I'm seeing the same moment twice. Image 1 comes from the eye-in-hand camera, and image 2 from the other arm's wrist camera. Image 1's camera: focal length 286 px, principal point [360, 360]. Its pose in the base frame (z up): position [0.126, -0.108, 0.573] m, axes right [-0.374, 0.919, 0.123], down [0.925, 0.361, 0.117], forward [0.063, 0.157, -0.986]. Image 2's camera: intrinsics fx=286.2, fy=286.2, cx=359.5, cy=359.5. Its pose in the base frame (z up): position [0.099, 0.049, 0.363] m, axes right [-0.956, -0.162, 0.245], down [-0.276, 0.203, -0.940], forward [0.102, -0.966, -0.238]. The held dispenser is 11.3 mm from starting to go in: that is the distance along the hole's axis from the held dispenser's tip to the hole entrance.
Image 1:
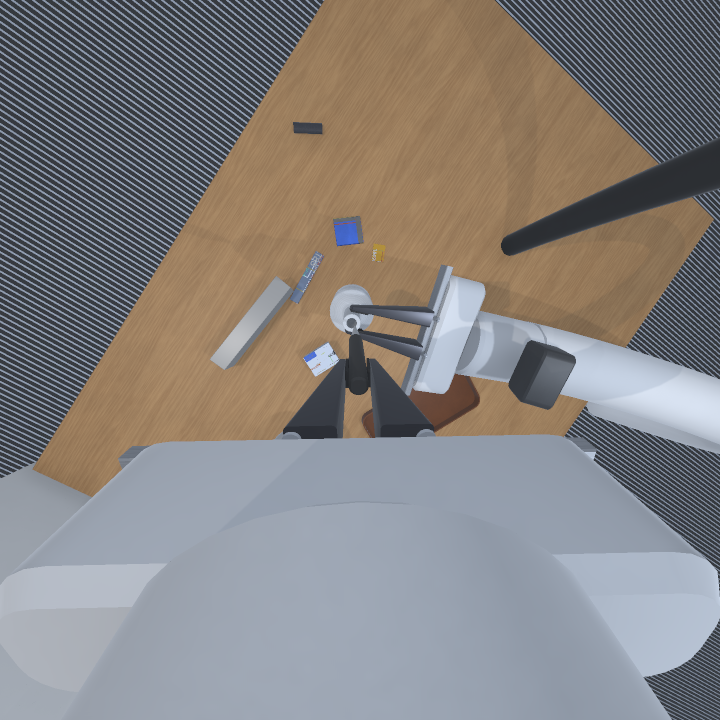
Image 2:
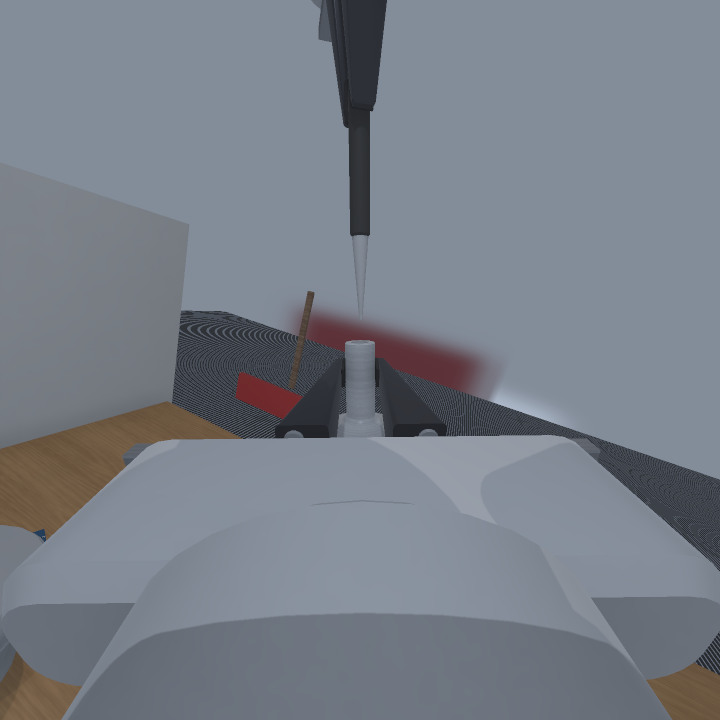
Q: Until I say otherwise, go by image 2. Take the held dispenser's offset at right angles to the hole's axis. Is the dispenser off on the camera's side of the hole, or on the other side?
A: the camera's side
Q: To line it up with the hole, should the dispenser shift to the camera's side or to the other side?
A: the other side
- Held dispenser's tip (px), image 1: [354, 326]
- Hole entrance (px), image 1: [351, 323]
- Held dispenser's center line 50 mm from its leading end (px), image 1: [356, 346]
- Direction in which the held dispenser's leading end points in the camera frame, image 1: [-0.03, -0.35, 0.93]
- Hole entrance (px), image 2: [359, 342]
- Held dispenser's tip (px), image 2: [360, 319]
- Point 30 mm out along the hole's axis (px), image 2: [359, 278]
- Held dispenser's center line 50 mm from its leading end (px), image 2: [359, 204]
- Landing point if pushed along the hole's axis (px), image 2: [361, 342]
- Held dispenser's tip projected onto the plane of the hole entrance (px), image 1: [354, 323]
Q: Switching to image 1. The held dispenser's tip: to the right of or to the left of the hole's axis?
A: Right
